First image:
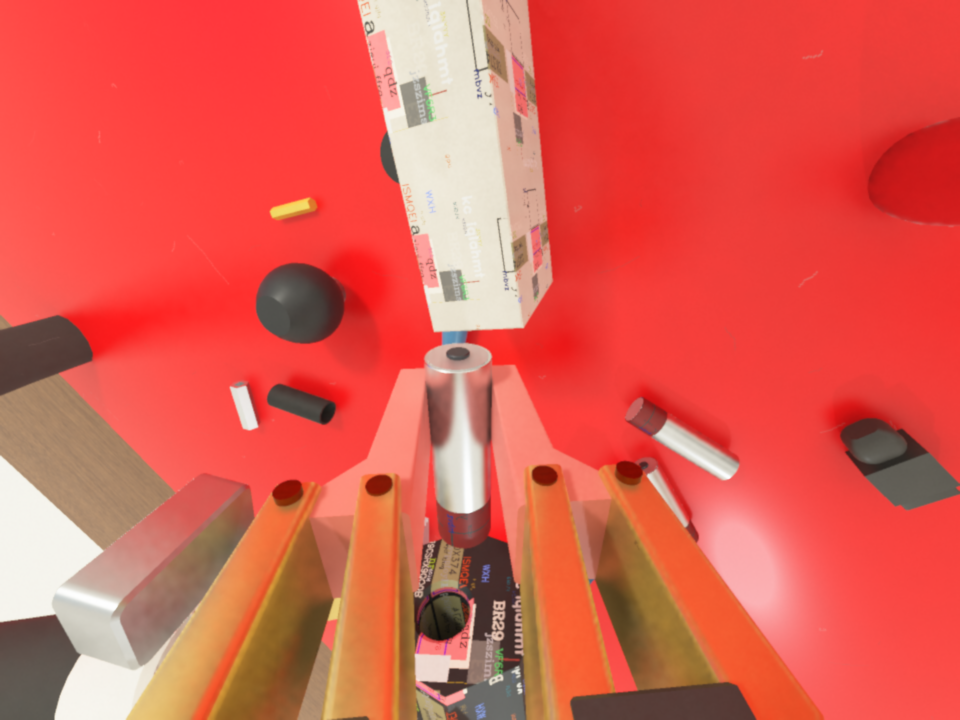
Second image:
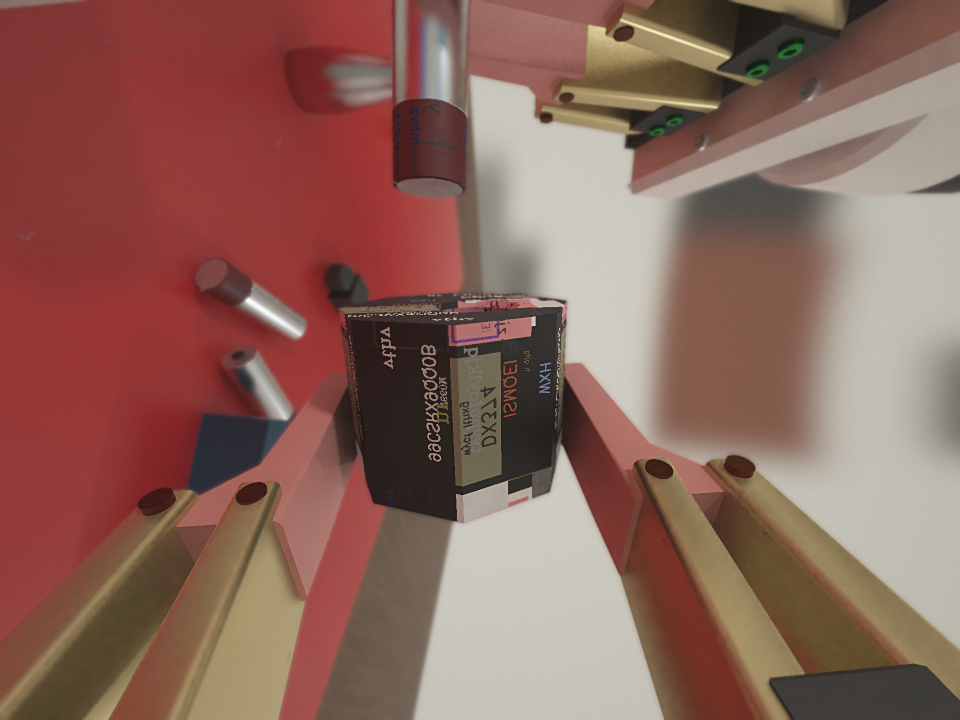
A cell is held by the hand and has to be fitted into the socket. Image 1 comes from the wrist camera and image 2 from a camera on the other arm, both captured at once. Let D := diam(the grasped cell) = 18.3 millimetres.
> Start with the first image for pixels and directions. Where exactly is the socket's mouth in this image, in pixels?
[443, 609]
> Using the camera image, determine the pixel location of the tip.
[464, 525]
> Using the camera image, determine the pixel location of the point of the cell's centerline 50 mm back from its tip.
[459, 403]
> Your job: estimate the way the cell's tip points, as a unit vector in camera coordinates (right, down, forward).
[0.01, 0.90, 0.44]
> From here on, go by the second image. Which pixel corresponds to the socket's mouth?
[475, 305]
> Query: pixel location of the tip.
[429, 189]
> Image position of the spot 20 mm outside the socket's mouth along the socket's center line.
[473, 220]
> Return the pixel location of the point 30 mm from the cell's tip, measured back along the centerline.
[431, 55]
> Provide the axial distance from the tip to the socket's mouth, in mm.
28.3 mm
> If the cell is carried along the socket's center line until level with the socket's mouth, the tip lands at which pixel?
[436, 302]
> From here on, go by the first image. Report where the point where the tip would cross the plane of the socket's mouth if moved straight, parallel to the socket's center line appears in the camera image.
[474, 582]
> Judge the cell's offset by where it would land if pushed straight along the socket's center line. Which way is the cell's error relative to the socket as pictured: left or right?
Right
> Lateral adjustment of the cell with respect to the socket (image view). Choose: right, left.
Left
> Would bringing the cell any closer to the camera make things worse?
No
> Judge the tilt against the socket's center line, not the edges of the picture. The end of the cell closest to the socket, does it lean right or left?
It leans left.
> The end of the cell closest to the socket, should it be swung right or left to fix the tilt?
It should be swung right.
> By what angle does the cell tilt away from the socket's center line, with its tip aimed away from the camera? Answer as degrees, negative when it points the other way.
5
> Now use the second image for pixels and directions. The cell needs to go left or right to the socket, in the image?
Right
